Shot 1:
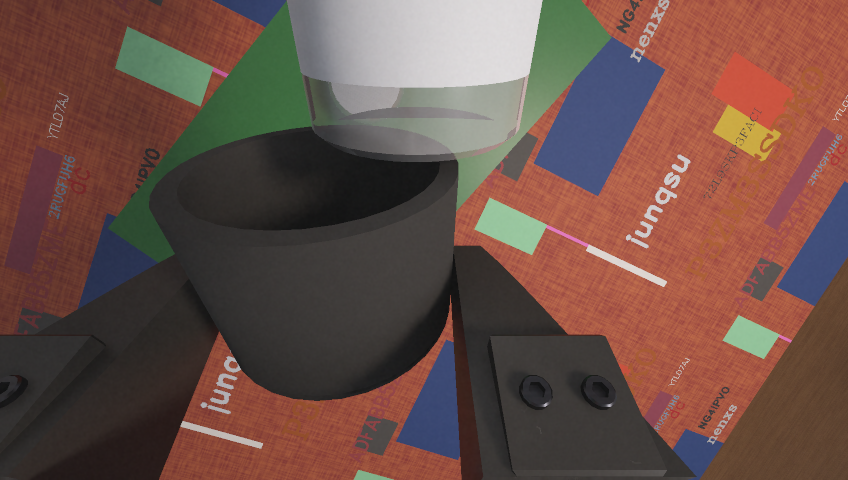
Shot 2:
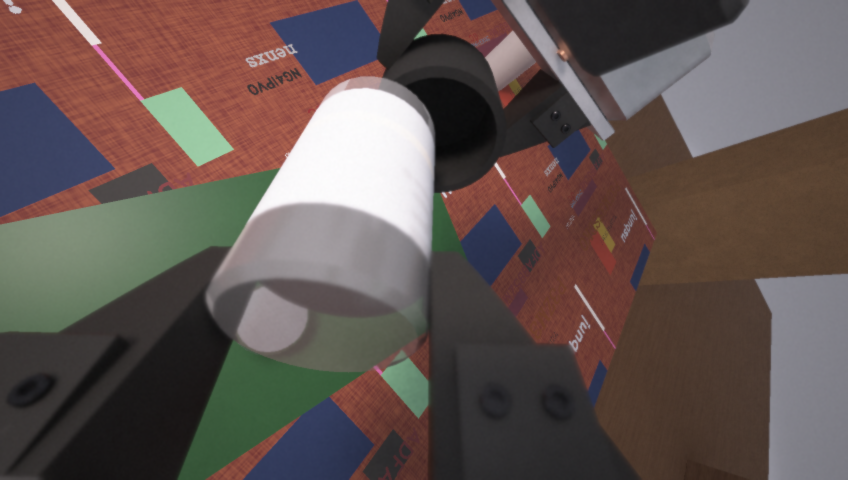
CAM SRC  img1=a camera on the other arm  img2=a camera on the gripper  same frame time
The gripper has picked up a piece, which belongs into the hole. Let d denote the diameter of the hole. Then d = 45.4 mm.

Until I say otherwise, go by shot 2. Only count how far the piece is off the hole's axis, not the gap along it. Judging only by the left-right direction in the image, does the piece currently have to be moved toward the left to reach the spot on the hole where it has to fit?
No
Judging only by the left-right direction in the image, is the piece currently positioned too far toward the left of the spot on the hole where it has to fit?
Yes
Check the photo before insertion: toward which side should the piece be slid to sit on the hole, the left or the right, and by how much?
The right, 22.2 mm
